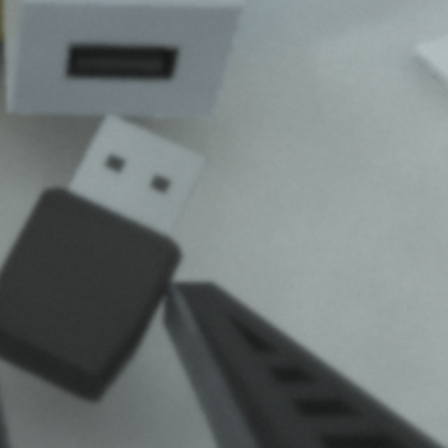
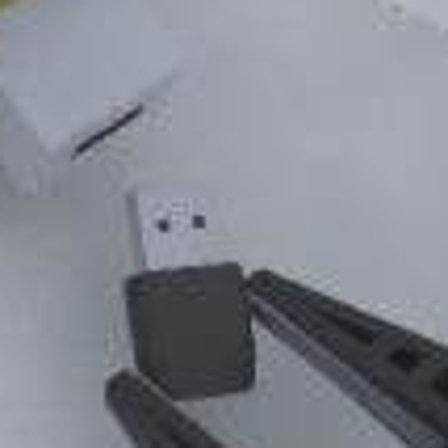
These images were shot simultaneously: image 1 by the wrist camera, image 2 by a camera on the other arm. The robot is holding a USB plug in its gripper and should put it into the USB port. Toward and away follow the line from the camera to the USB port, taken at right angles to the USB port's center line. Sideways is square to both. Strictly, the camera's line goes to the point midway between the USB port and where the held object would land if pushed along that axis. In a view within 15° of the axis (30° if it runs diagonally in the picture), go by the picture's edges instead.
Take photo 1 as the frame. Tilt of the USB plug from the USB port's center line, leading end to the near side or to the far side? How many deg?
7° to the near side
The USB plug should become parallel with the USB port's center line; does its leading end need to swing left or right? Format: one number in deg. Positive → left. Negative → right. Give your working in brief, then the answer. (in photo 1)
Leading end at [153, 144]
20 mm back along its center line: [79, 288]
If it were straight, that would be at [173, 281]
The difference has a component of 94.1 px left
At about 9.9 px/mm, that's 94.1 / 9.9 = 9.5 mm
Its rear end leans asin(9.5 / 20) = 28° that way, so its leading end points right
Answer: 28
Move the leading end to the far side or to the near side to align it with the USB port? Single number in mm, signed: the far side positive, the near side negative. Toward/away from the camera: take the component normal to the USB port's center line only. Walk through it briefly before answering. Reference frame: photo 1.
Photo 1: leading end at [153, 144], USB port at [121, 62]
Photo 2: leading end at [168, 186], USB port at [107, 130]
Let g be the gap along the axis, d the offset away from photo 1's camera, and s the offset to the right in photo 1
s ≈ 2.3 mm
In photo 1 it looks 9.4 mm out along the axis: 0.65 g + 0.76 d - 0.01 s = 9.4
In photo 2 it looks 11.4 mm out along the axis: 0.98 g + 0.21 d + 0.04 s = 11.4
Solving: g = 10.9 mm, d = 3.1 mm
Answer: -3.1
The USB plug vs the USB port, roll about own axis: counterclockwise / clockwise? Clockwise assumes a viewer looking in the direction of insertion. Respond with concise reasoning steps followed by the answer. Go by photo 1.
Across its leading end, its midline runs from [103, 122] to [204, 167]
Matched to the USB port, that would run from [103, 125] to [205, 164]
So it's rolled about 6° clockwise
Answer: clockwise
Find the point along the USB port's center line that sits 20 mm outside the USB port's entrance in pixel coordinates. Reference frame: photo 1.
[137, 186]
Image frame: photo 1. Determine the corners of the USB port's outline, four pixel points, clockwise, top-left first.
[69, 44], [179, 47], [172, 80], [65, 77]
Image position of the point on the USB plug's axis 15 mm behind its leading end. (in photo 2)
[185, 291]
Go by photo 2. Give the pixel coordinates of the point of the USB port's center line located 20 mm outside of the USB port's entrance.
[197, 241]
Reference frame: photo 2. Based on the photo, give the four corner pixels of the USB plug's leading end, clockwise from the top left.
[122, 193], [135, 187], [214, 179], [200, 186]
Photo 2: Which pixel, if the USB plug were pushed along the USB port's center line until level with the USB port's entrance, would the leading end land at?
[120, 127]
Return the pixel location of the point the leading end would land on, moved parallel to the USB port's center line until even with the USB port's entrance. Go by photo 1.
[144, 79]
